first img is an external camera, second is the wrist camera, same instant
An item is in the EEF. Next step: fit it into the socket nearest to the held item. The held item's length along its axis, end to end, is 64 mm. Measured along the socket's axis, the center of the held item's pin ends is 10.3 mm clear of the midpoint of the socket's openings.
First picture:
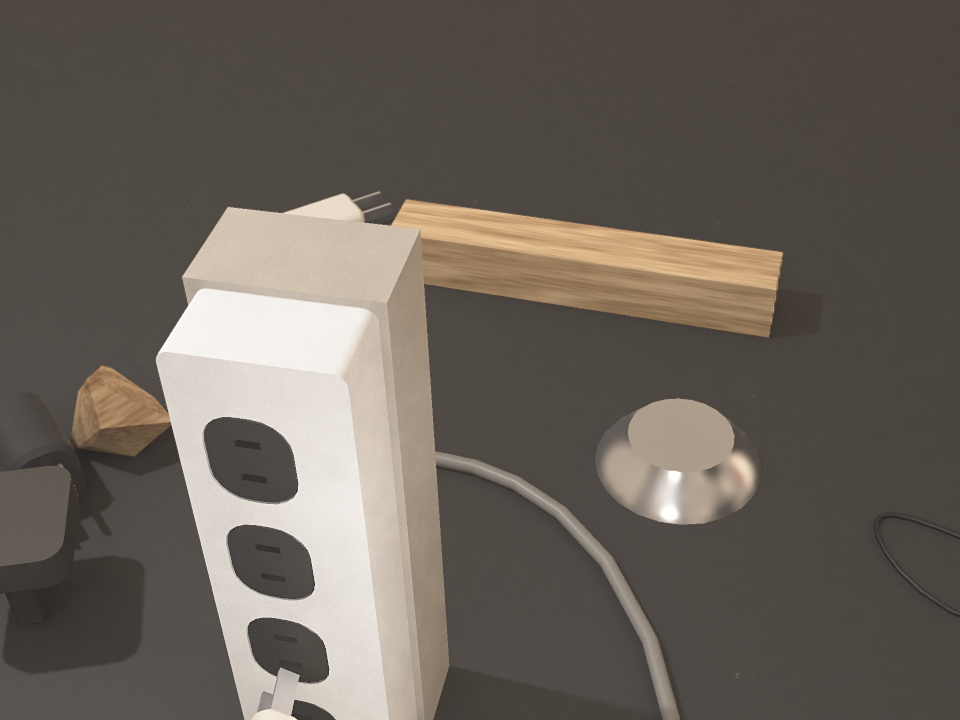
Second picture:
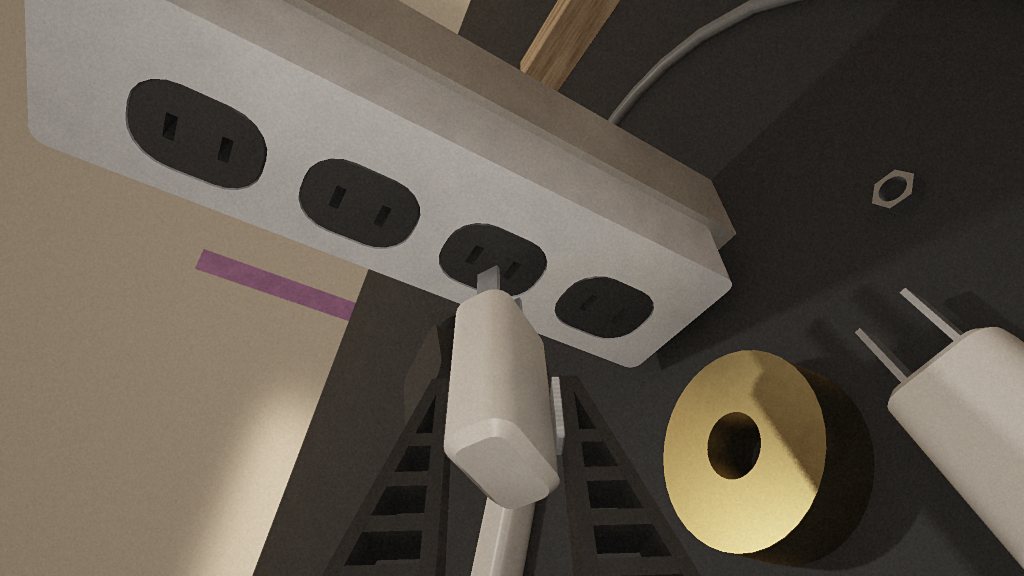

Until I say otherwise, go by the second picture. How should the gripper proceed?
Swing the item's rear end 10.8° away from the viewer, pivoting on its tip. Roll it 30.1° anticlockwise, as seen from its rear end. Move the item 2 mm to the left. Then guide it straight in.
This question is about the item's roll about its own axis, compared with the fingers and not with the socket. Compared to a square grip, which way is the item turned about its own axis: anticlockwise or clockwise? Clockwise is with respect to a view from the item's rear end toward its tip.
anticlockwise
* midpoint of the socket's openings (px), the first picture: (288,651)
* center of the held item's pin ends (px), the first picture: (280,683)
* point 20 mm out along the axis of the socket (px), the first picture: (265,706)
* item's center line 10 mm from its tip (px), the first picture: (274,710)
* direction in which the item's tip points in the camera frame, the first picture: [0.06, -0.59, 0.80]
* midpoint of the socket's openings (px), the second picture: (493,263)
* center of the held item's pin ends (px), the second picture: (500,287)
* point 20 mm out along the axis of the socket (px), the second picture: (492,312)
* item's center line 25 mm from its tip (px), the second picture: (501,343)
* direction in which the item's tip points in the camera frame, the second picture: [-0.03, -0.56, 0.83]
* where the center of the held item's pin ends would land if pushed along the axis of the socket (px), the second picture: (500,263)
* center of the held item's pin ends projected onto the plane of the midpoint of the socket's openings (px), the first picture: (291,655)
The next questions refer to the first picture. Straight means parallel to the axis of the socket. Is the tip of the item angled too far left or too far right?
Too far left
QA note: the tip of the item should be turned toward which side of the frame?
Right
